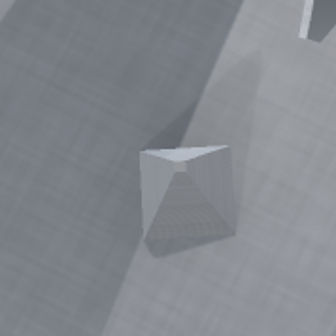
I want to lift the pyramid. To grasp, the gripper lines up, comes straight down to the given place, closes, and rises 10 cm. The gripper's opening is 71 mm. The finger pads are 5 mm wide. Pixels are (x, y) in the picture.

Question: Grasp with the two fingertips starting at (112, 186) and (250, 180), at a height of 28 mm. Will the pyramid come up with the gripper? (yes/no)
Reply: yes
